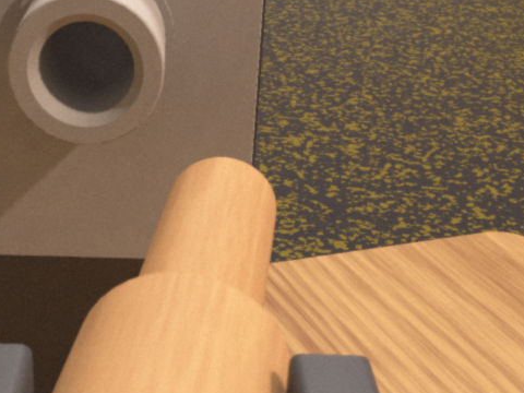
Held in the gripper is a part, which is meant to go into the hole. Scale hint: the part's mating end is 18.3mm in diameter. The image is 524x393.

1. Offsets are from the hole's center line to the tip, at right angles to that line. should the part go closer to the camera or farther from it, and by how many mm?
closer to the camera, 7.9 mm

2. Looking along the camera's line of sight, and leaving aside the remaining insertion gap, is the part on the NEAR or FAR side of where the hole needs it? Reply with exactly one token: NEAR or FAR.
FAR

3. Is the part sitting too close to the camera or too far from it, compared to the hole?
Too far

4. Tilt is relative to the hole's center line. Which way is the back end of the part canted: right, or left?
It's canted left.

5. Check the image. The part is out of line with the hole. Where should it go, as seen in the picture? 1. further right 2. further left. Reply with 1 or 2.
2

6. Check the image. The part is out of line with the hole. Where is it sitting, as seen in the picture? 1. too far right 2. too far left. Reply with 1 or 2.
1

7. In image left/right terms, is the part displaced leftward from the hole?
No
